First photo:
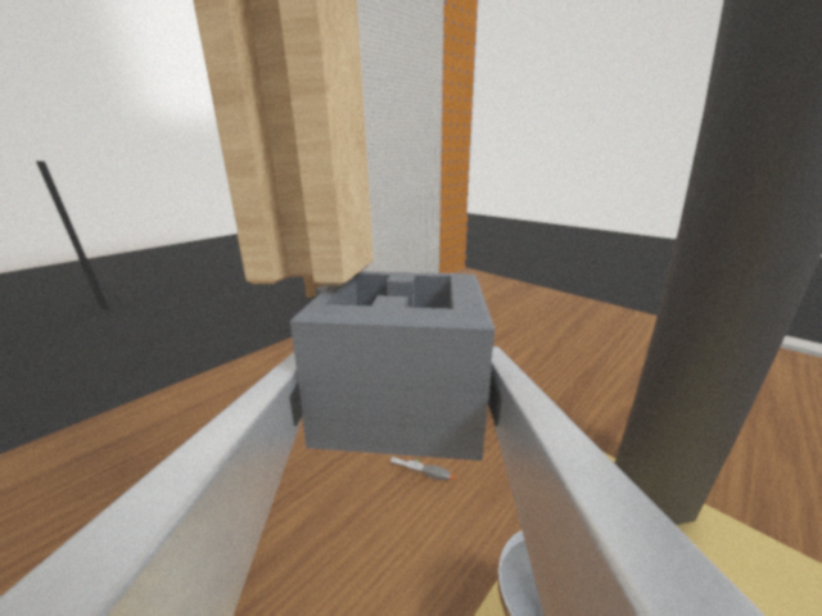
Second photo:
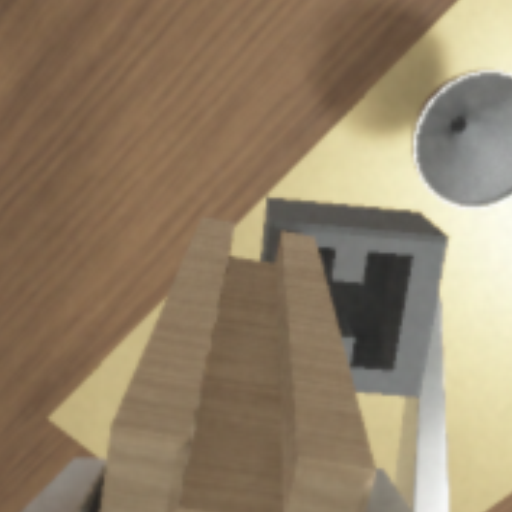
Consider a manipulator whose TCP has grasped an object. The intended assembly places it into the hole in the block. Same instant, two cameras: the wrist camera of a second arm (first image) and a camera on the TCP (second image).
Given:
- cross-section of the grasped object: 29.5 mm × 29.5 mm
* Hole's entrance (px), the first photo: (396,288)
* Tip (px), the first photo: (317,273)
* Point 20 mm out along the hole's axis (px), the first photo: (395,219)
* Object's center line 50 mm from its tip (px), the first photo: (295,93)
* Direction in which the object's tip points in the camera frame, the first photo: [0.03, 0.94, 0.33]
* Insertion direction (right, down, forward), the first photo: [0.00, 0.94, 0.34]
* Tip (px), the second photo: (248,280)
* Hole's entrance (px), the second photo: (343,309)
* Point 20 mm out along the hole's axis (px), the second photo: (353,333)
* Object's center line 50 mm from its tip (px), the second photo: (242,344)
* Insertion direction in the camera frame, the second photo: [0.00, -0.35, 0.94]
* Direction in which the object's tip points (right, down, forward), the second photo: [0.03, -0.35, 0.94]
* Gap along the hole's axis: 2.4 mm
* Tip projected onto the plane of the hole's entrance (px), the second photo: (248,278)
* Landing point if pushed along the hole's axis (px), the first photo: (317,280)
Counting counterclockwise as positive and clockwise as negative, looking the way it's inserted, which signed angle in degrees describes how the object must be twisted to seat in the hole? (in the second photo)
5°
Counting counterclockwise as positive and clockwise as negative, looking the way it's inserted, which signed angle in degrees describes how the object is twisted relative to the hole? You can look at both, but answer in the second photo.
-5°
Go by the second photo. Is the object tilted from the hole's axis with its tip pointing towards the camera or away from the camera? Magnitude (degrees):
Away, 1 degree
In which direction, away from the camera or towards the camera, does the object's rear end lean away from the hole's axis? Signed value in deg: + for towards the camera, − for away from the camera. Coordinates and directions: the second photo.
1
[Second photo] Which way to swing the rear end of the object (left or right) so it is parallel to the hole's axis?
Right
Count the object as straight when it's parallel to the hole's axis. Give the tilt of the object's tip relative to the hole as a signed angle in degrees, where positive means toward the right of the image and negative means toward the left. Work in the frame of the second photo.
+2°
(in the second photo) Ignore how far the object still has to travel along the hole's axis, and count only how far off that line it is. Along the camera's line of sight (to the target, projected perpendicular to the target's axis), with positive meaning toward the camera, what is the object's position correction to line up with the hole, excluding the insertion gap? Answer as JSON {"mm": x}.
{"mm": -14.7}
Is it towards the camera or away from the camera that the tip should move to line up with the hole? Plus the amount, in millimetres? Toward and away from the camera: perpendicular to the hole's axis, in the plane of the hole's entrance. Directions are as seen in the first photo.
Towards, 13.0 mm
